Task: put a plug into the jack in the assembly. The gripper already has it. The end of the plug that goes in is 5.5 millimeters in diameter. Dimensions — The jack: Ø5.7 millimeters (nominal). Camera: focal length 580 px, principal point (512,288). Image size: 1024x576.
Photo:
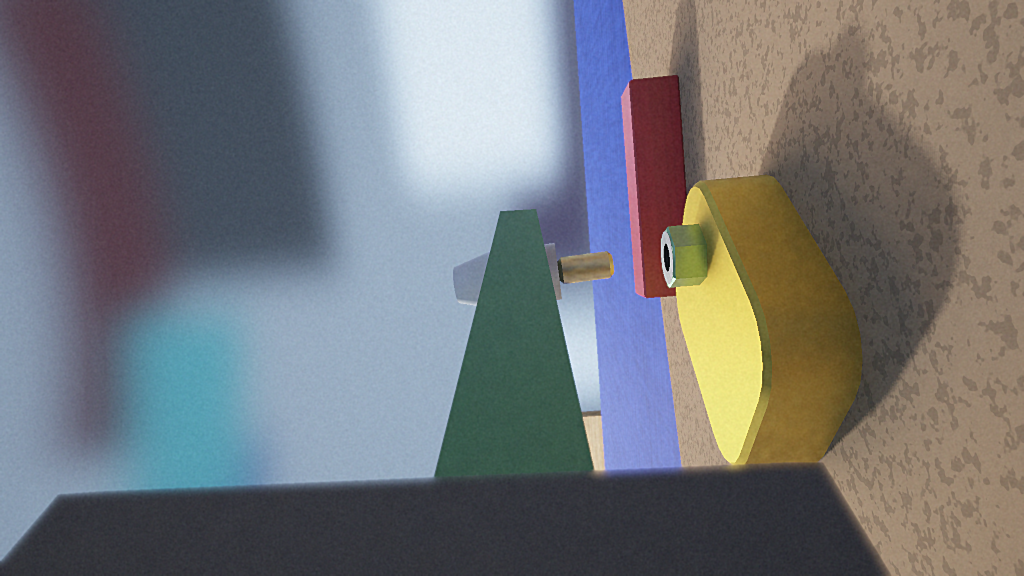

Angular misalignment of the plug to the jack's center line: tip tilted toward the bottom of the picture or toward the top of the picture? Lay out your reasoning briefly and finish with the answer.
Tip at (612,263)
30 mm back along its center line: (466,283)
If it were straight, that would be at (465,276)
The difference has a component of 7.4 px toward the bottom of the picture
At about 4.88 px/mm, that's 7.4 / 4.88 = 1.5 mm
Its tail end leans asin(1.5 / 30) = 3° that way, so its tip points toward the top of the picture
Answer: up
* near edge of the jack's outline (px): (670,257)
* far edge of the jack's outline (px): (663,257)
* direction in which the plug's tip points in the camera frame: [0.99, -0.13, -0.08]
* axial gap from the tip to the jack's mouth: 11.0 mm
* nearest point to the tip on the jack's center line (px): (612,262)
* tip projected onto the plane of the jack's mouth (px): (667,259)
